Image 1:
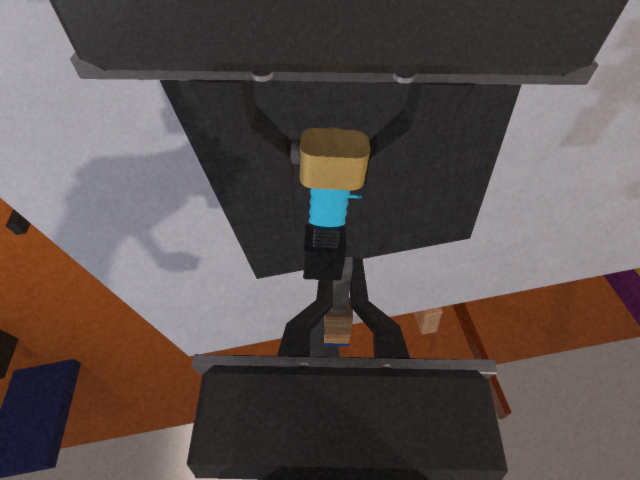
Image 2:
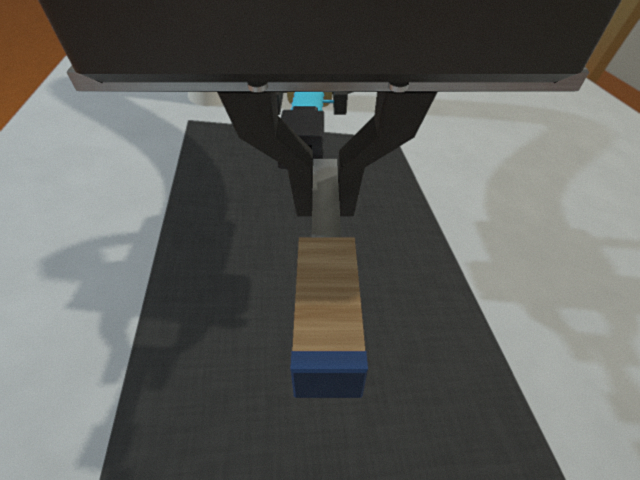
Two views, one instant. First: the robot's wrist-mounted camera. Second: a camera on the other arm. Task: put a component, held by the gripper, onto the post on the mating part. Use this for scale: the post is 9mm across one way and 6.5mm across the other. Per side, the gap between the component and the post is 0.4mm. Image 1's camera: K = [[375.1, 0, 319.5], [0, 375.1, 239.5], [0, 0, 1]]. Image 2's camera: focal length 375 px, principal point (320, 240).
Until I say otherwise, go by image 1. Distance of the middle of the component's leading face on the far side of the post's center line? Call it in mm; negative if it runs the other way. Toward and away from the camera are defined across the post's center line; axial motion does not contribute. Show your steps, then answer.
Image 1: leading end at (322, 266), post at (343, 262)
Image 2: leading end at (299, 153), post at (325, 166)
Let g be the gap along the axis, d the offset away from image 1's camera, and s the offset to the right in image 1
s ≈ -9.7 mm
In image 1 it looks -2.9 mm out along the axis: 0.57 g + 0.82 d + 0.04 s = -2.9
In image 2 it looks 5.0 mm out along the axis: 0.56 g - 0.83 d + 0.02 s = 5.0
Solving: g = 2.3 mm, d = -4.7 mm
Answer: -4.7

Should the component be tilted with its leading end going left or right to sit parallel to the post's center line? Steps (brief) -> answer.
Leading end at (322, 266)
50 mm back along its center line: (330, 189)
If it were straight, that would be at (323, 190)
The difference has a component of 6.5 px right
At about 2.73 px/mm, that's 6.5 / 2.73 = 2.4 mm
Its back end leans asin(2.4 / 50) = 3° that way, so its leading end points left
Answer: right

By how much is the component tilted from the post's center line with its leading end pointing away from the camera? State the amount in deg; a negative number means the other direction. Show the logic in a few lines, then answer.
If it were straight, the component would be seen about 34° from end-on
It's seen about 35° from end-on
Its back end leans 35 - 34 = 1° farther from the camera, so its leading end points closer to the camera
Answer: -1
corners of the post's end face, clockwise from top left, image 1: (333, 256), (352, 257), (352, 268), (333, 267)
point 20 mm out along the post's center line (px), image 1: (345, 236)
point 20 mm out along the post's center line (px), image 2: (324, 139)
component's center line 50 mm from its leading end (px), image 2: (308, 98)
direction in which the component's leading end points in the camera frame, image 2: [-0.05, 0.69, -0.72]
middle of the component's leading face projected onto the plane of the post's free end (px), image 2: (299, 156)
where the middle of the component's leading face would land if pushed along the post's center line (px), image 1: (322, 269)
